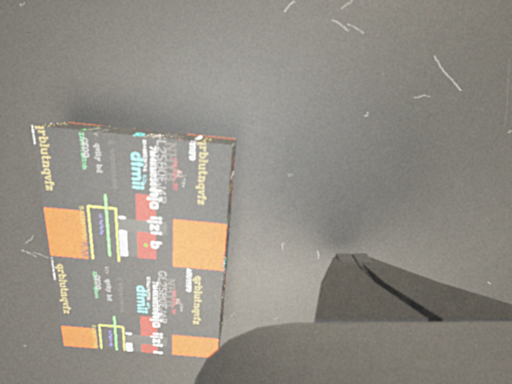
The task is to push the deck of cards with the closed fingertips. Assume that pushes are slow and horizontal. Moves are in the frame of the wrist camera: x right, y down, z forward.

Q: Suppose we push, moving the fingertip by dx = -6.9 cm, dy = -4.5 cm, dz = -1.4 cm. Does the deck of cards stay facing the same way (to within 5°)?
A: No

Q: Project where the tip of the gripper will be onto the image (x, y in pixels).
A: (159, 147)

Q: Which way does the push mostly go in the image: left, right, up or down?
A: left

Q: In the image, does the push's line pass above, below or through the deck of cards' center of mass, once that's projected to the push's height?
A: Above it

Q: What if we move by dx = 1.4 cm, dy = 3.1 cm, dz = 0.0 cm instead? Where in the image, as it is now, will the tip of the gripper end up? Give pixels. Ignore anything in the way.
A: (386, 350)

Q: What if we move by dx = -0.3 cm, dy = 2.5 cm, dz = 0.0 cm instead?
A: (342, 335)

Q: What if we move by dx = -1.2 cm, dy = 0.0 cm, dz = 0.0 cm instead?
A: (318, 269)
